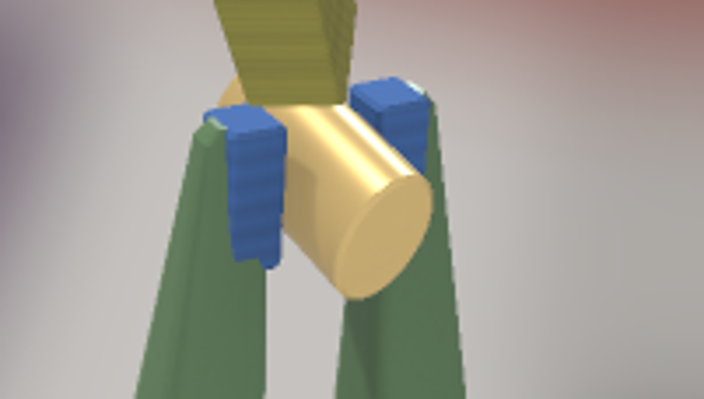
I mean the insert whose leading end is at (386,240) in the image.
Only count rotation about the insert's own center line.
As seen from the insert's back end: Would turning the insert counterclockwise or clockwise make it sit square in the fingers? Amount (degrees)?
Clockwise, 30.1°
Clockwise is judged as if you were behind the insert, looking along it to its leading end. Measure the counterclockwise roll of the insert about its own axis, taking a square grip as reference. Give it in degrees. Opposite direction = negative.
+30.1
